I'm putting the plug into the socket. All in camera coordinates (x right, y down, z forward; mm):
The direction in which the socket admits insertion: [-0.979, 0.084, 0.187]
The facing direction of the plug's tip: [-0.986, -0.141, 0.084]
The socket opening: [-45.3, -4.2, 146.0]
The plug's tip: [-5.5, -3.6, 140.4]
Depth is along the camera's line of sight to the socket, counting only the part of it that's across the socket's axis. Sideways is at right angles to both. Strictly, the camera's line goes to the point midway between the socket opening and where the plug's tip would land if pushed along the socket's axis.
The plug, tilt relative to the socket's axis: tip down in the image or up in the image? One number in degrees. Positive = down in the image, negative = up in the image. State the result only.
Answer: -13.2
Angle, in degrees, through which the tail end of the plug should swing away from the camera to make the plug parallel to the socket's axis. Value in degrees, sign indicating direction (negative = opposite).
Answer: -5.3
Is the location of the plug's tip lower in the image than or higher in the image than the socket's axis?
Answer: lower
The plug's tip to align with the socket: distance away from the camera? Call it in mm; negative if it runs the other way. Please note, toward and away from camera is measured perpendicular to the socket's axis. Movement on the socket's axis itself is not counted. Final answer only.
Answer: -1.8
